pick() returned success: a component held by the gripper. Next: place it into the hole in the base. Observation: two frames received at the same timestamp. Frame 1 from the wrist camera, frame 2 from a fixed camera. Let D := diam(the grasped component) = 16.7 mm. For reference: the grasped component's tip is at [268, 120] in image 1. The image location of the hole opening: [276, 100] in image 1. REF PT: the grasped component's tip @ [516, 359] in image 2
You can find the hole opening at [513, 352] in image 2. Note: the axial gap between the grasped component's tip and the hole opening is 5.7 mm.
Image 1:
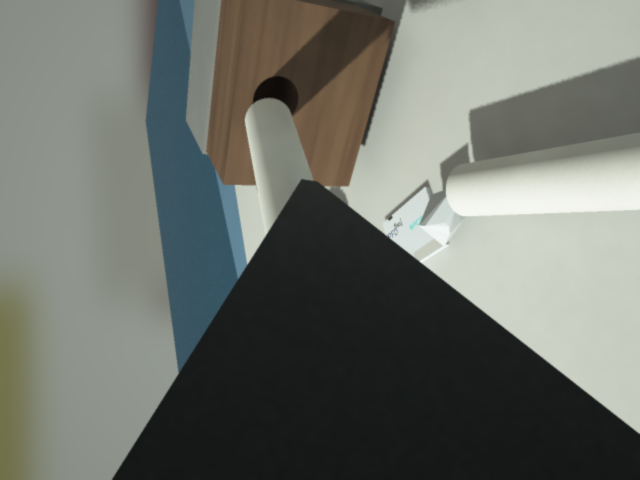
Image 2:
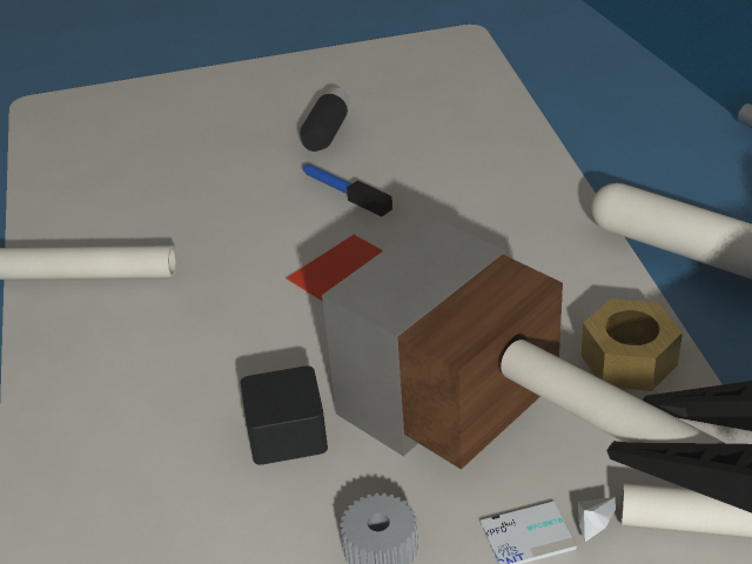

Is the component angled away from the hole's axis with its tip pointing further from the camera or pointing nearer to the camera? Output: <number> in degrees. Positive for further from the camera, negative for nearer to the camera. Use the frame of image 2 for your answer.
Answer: 13
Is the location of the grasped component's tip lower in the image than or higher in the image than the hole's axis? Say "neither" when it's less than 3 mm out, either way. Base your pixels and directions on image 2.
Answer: neither
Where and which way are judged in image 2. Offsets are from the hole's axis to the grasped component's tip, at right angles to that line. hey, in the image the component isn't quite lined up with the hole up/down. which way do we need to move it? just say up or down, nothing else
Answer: up
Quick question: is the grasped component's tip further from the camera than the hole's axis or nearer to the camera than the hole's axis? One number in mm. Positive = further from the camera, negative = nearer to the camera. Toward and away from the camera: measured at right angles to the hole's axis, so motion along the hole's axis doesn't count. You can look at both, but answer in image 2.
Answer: -6.5
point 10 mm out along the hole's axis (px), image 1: [285, 110]
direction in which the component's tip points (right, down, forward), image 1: [-0.20, -0.67, 0.72]
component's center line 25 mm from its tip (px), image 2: [561, 383]
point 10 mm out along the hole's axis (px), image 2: [533, 363]
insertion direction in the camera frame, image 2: [-0.74, -0.39, 0.55]
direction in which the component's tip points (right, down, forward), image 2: [-0.61, -0.32, 0.72]
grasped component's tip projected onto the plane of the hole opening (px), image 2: [505, 353]
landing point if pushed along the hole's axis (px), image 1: [263, 114]
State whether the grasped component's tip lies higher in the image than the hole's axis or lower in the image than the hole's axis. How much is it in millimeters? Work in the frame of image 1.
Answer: 4.5 mm lower
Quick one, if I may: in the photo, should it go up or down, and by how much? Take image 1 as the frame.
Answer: Up, 4.5 mm
